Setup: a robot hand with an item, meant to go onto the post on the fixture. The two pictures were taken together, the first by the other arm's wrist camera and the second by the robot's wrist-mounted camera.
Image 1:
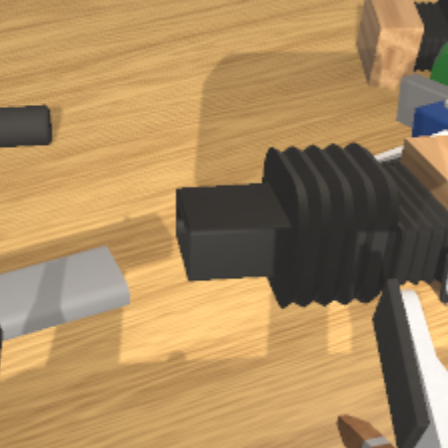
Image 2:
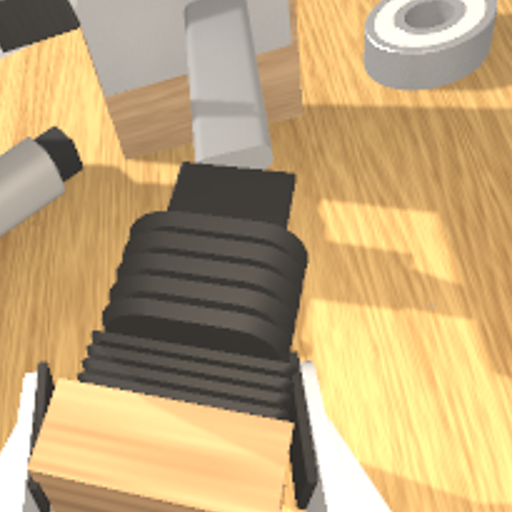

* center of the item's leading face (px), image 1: x=181, y=233
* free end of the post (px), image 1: x=117, y=274
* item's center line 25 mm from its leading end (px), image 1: x=293, y=226
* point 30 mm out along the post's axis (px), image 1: x=238, y=240
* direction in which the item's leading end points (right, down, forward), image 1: [-1.00, 0.06, -0.02]
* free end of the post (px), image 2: x=234, y=164
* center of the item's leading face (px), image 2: x=236, y=189
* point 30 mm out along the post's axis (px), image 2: x=246, y=265
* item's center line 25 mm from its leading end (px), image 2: x=210, y=289
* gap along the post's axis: 15.8 mm
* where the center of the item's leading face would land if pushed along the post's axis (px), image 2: x=230, y=139
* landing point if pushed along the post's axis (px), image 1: x=115, y=251
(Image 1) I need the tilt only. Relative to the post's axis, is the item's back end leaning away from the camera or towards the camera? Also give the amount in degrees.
towards, 11°
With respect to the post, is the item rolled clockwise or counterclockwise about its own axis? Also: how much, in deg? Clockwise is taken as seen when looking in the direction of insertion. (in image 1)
clockwise, 11°
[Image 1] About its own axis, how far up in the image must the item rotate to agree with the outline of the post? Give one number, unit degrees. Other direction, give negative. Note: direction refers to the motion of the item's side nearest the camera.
-11
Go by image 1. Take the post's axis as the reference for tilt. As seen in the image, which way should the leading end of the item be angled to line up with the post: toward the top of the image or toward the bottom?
bottom
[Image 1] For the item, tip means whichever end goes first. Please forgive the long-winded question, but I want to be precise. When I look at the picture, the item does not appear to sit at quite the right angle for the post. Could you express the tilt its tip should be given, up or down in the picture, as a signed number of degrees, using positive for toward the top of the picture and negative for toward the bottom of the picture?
-12°
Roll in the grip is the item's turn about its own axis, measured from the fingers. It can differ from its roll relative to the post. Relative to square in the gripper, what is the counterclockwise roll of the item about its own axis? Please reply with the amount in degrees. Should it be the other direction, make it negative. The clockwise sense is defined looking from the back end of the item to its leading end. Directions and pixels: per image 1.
1
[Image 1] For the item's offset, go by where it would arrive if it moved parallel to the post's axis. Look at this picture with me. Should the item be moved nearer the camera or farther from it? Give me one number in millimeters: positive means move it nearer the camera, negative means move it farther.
-4.5 mm
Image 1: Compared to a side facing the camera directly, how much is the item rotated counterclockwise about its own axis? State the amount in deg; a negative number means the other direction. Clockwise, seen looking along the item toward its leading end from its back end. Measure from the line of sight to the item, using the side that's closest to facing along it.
29
